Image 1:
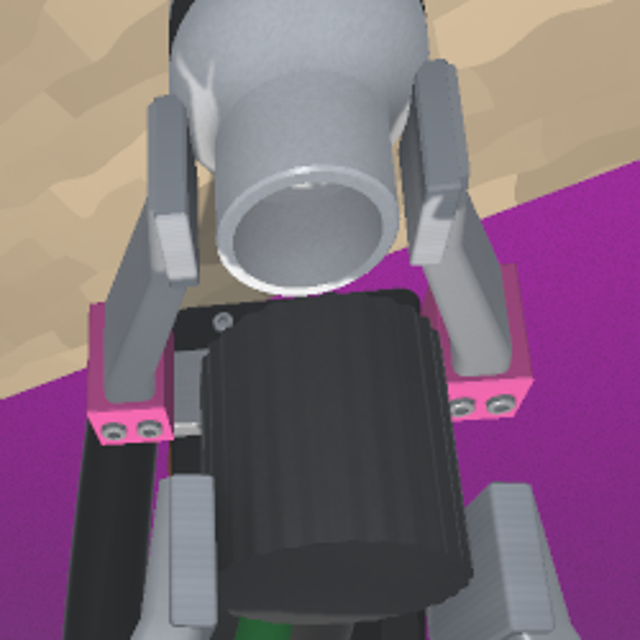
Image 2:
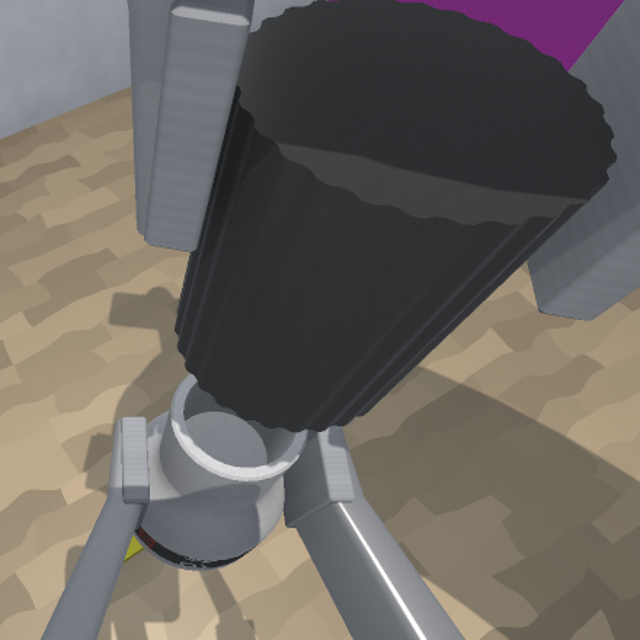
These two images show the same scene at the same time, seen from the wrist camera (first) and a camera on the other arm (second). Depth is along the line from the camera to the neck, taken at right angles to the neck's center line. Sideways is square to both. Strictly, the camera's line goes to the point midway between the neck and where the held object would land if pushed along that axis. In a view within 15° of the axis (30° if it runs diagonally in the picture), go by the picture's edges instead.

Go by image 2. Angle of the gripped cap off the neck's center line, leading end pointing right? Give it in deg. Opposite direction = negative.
0
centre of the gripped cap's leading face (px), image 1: x=317, y=368
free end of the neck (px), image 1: x=306, y=239
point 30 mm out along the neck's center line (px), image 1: x=319, y=421
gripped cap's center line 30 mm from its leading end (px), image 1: x=333, y=578
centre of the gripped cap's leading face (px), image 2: x=283, y=336
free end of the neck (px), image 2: x=240, y=415
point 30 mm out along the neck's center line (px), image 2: x=304, y=300
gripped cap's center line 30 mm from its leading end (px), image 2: x=409, y=110
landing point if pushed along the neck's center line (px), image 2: x=240, y=413
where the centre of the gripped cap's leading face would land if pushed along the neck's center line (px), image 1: x=308, y=236
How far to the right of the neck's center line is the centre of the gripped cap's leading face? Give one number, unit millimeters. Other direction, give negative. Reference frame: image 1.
0.2
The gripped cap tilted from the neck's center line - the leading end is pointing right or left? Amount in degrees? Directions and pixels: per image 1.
0°
